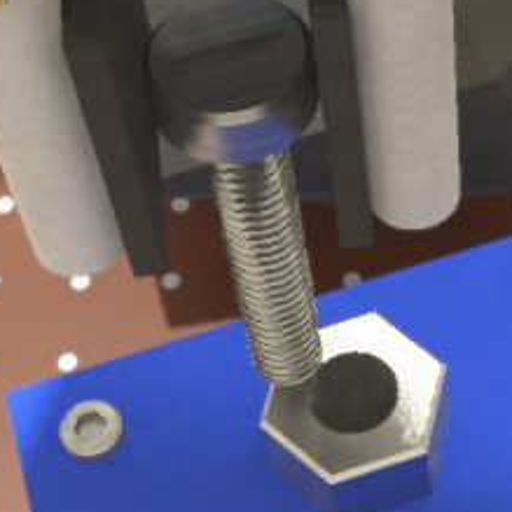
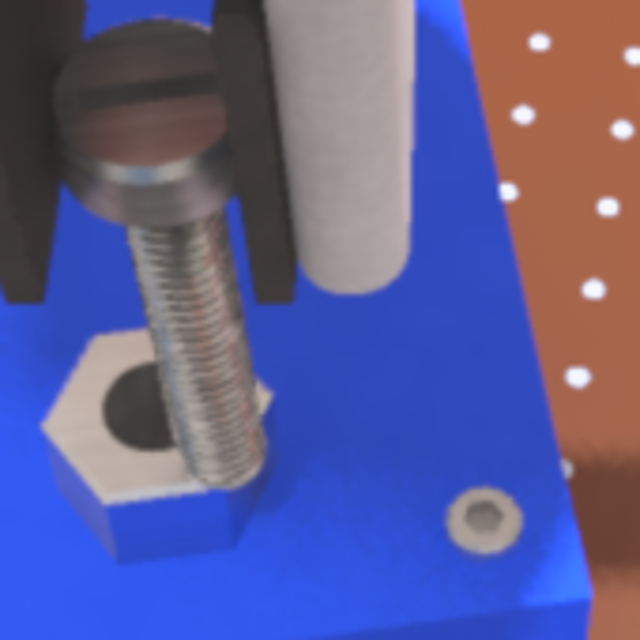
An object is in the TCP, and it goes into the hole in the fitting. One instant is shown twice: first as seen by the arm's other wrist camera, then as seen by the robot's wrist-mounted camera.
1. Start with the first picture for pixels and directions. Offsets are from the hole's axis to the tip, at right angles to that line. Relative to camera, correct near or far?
Near

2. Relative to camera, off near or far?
Far

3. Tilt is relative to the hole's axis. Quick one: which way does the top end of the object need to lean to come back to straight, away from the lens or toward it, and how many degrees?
Toward the lens, 2.2°

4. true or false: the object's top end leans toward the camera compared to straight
false

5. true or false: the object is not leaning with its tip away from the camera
true

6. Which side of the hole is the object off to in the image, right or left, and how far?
Left, 4 mm

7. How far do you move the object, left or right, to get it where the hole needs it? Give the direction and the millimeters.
4 mm right

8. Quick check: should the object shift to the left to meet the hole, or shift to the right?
It should shift to the right.
